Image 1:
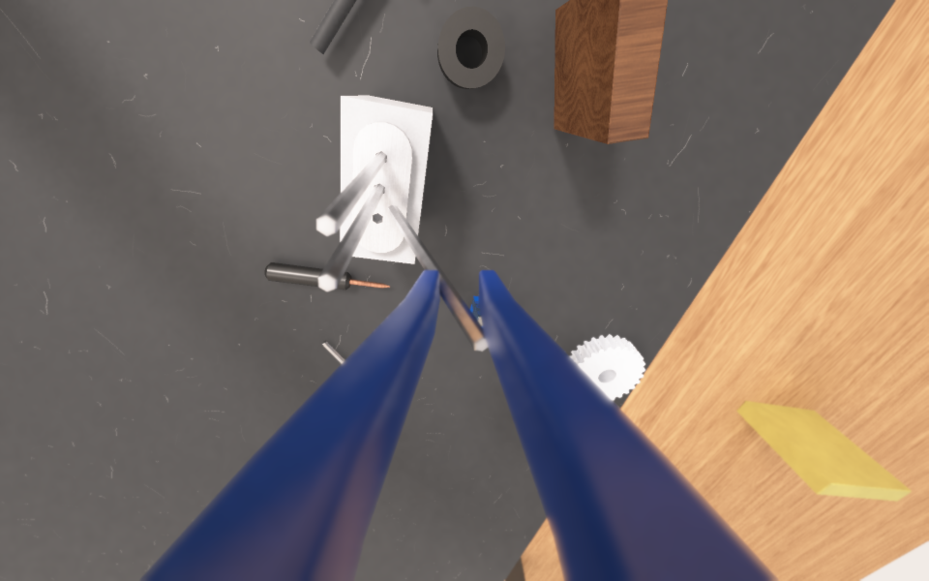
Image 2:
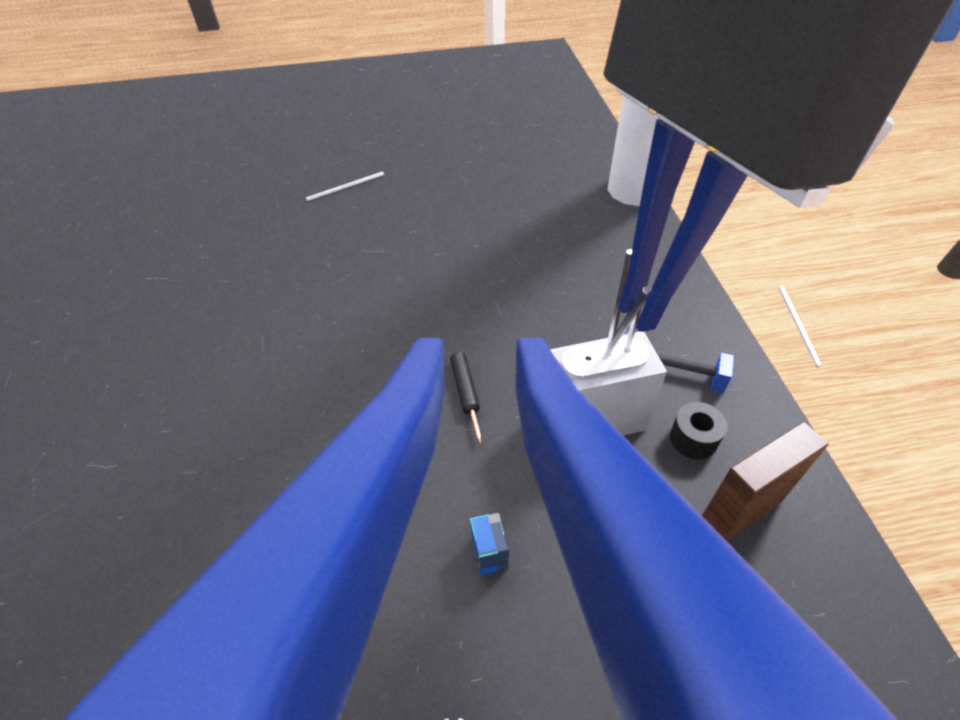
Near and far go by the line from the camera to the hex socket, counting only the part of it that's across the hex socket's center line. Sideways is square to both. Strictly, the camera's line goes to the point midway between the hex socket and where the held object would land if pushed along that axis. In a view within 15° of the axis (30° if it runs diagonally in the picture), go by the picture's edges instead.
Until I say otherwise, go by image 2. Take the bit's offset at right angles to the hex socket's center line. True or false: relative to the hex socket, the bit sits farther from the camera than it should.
False
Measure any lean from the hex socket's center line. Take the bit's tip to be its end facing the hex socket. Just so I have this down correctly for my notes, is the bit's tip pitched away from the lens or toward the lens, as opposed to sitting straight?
Away
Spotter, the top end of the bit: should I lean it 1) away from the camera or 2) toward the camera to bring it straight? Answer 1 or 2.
1
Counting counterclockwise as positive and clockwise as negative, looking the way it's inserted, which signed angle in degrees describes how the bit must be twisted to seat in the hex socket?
-10°
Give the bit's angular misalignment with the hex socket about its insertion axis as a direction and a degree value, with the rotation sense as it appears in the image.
anticlockwise 10 deg
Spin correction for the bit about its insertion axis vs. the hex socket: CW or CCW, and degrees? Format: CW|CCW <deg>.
CW 10
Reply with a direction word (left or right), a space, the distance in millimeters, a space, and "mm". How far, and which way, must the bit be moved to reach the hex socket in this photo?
left 8.8 mm
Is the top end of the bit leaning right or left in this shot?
Right.
